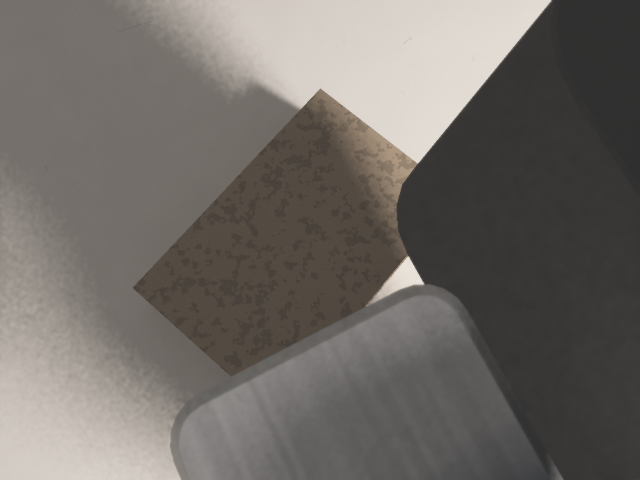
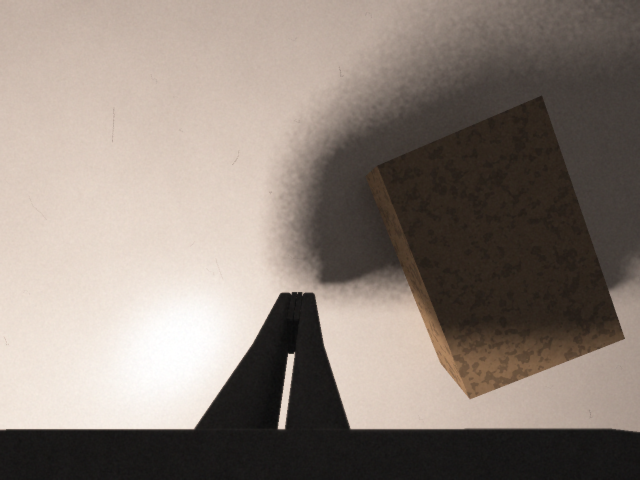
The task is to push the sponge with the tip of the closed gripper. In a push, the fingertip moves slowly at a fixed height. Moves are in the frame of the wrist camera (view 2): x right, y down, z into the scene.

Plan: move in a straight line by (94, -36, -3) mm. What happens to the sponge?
It slides, and turns clockwise by about 25° (seen from above).

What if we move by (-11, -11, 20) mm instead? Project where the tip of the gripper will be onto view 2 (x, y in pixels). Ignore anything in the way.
(279, 275)

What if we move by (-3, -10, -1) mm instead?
(291, 284)

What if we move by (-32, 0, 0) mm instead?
(225, 307)

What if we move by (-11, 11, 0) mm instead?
(271, 333)

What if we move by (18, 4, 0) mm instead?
(340, 315)

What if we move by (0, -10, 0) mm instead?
(297, 284)

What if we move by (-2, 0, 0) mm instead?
(293, 307)
